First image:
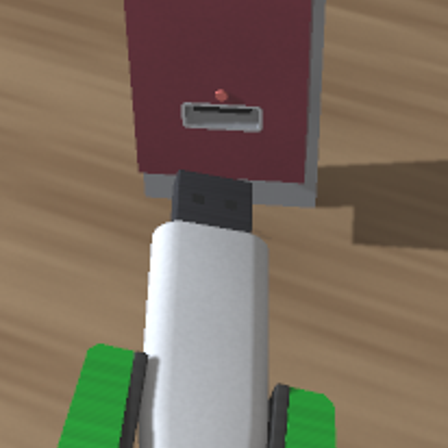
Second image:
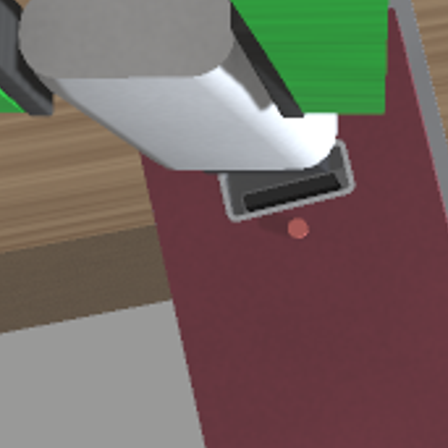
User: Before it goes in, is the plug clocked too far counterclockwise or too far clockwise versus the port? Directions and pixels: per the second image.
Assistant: clockwise
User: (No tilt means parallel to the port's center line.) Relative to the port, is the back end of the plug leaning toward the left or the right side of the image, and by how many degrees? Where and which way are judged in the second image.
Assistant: Toward the left side, 4 degrees
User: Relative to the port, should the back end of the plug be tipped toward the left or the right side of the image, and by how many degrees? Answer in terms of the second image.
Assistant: Toward the right side, 4 degrees
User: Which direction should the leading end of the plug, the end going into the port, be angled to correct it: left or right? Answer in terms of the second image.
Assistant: left
